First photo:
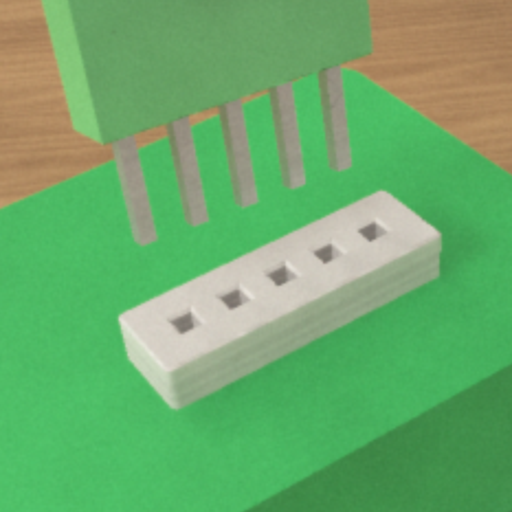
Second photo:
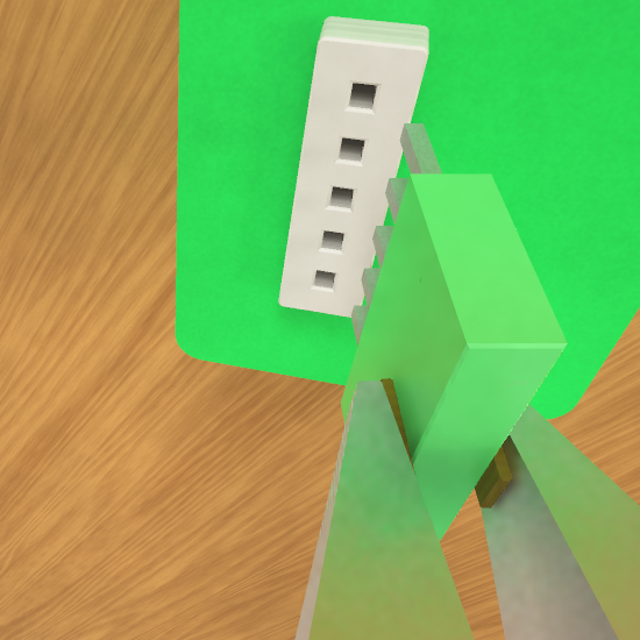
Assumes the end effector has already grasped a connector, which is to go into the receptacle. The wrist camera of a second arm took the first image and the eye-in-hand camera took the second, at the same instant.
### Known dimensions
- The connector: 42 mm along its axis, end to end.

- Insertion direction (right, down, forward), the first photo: [0.10, 0.64, 0.76]
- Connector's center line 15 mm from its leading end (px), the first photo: (228, 95)
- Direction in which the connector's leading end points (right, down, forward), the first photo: [0.16, 0.80, 0.58]
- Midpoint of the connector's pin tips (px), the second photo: (382, 232)
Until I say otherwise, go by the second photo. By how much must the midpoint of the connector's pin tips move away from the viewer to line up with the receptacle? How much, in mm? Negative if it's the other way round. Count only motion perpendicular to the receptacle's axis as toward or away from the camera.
0.2
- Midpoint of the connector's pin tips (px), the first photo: (246, 202)
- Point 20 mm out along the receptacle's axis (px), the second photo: (328, 275)
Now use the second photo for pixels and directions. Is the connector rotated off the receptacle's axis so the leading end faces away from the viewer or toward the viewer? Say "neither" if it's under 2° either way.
Toward
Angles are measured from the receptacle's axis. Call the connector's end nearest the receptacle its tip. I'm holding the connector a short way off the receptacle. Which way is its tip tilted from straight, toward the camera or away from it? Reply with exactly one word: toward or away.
toward
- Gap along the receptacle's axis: 8.7 mm
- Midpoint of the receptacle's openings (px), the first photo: (282, 273)
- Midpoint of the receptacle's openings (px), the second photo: (341, 199)
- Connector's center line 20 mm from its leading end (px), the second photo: (409, 331)
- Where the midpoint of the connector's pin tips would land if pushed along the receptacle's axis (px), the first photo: (252, 252)
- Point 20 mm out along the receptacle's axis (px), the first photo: (269, 151)
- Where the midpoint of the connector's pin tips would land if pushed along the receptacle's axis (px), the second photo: (385, 200)
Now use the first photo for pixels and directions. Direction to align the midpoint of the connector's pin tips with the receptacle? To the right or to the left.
Right
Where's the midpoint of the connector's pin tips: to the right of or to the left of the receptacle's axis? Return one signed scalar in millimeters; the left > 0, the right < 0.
3.9
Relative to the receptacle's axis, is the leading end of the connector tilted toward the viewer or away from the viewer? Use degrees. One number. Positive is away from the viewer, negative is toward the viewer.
-14
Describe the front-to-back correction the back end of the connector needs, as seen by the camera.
Leaning toward the camera
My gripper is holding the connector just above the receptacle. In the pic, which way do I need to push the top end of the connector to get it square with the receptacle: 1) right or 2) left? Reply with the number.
1
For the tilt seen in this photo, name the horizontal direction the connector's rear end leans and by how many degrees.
Left, 3°
